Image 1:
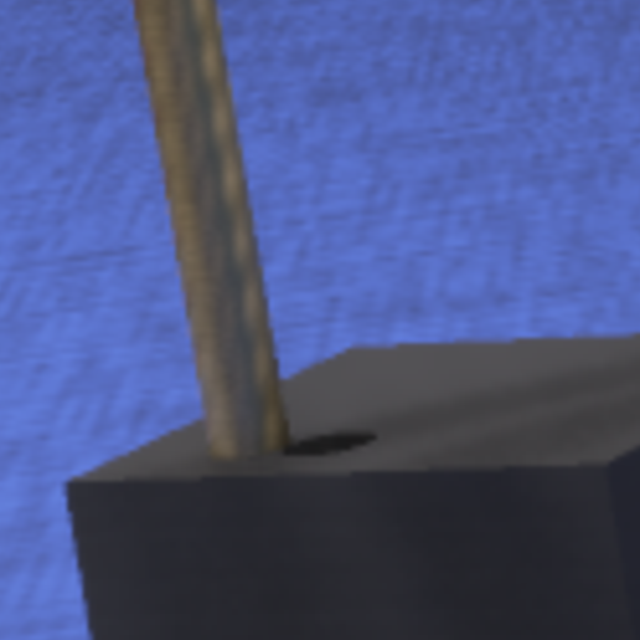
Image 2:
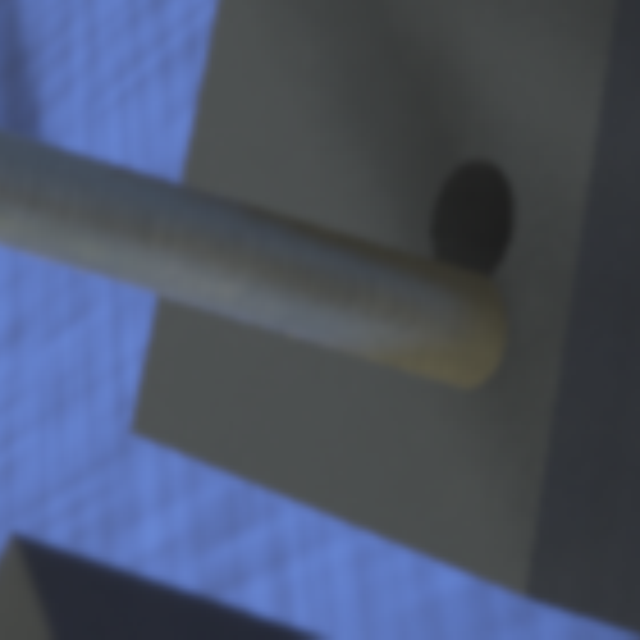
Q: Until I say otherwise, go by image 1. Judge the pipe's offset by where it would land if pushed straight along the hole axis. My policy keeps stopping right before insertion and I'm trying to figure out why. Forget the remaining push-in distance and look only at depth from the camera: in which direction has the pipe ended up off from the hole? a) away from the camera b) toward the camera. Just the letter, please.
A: a

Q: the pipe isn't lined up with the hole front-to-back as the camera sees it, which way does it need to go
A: forward, toward the camera

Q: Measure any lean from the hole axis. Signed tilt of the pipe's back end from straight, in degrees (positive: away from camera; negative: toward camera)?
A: +2°

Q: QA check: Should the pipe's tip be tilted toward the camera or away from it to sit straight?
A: The tip should be tilted 2° away from the camera.

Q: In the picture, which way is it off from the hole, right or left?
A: left

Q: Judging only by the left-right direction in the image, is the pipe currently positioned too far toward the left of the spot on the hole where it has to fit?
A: Yes

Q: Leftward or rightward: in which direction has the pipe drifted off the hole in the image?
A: Leftward
